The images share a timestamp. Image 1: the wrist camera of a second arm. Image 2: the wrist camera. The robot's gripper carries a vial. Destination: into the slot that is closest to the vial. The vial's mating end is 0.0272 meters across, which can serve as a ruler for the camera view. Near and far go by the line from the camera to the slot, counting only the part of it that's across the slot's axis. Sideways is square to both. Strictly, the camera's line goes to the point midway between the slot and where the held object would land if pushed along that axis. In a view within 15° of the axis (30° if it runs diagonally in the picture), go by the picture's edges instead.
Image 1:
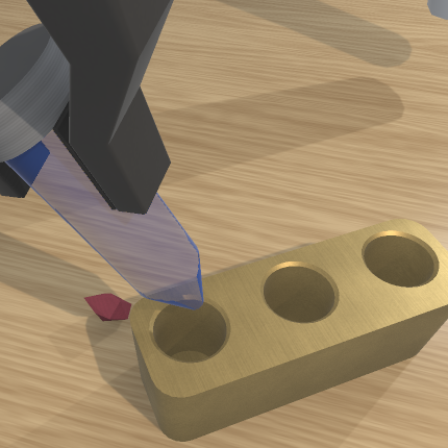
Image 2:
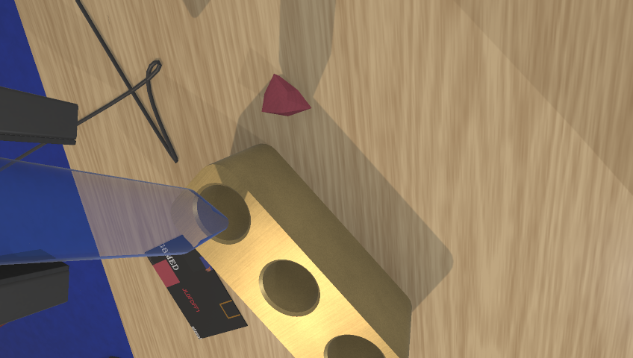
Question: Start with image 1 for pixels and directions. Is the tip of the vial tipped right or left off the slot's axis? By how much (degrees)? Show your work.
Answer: Tip at (196, 302)
50 mm back along its center line: (126, 222)
If it were straight, that would be at (198, 208)
The difference has a component of 72.4 px left
At about 3.15 px/mm, that's 72.4 / 3.15 = 23.0 mm
Its tail end leans asin(23.0 / 50) = 27° that way, so its tip points right
=> 27° right

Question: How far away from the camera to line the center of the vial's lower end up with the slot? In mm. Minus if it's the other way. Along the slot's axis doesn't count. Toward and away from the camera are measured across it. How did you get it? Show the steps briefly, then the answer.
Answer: Image 1: tip at (196, 302), slot at (189, 327)
Image 2: tip at (223, 223), slot at (221, 214)
Let g be the gap along the axis, d the offset away from image 1's camera, and s the offset to the right in image 1
s ≈ 2.4 mm
In image 1 it looks 9.9 mm out along the axis: 0.54 g + 0.84 d - 0.01 s = 9.9
In image 2 it looks 1.5 mm out along the axis: 0.66 g - 0.73 d + 0.19 s = 1.5
Solving: g = 8.6 mm, d = 6.3 mm
=> -6.3
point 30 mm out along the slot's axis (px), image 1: (190, 281)
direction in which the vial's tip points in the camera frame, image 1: [0.48, 0.47, 0.74]
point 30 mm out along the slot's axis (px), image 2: (180, 242)
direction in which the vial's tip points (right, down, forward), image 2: [0.44, 0.16, 0.88]
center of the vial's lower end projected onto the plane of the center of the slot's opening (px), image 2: (232, 215)
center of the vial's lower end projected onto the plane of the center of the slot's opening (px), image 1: (195, 314)

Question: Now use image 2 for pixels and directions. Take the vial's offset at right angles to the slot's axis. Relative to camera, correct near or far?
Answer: Far
